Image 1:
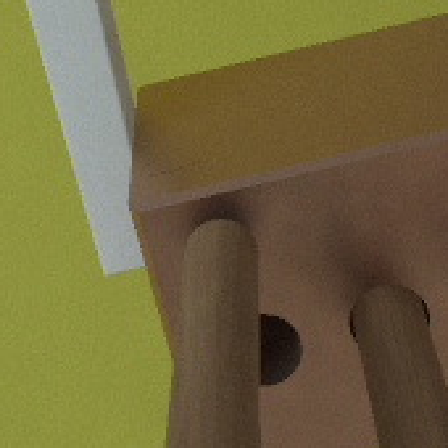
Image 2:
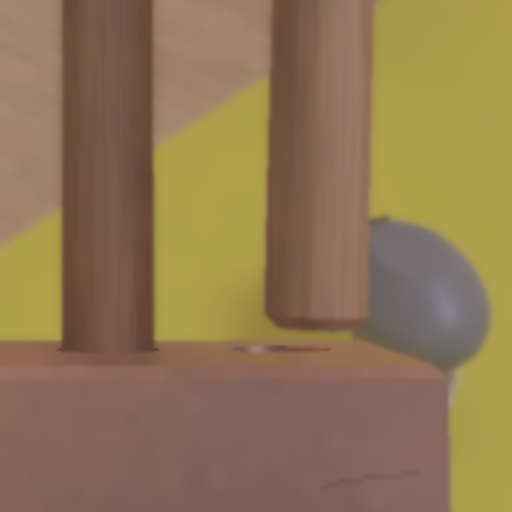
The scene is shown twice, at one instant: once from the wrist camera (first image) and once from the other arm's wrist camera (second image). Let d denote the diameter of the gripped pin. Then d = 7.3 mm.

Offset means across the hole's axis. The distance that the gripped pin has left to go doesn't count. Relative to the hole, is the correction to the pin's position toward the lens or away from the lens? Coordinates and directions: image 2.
Away from the lens
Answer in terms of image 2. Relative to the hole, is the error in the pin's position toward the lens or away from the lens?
Toward the lens
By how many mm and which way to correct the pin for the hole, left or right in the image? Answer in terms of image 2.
2.7 mm left
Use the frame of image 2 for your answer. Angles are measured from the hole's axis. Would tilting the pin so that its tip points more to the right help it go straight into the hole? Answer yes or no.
yes
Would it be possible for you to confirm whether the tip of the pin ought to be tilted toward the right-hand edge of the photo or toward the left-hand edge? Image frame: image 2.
It ought to be tilted toward the right-hand edge.
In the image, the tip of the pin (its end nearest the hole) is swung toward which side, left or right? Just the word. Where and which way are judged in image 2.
left
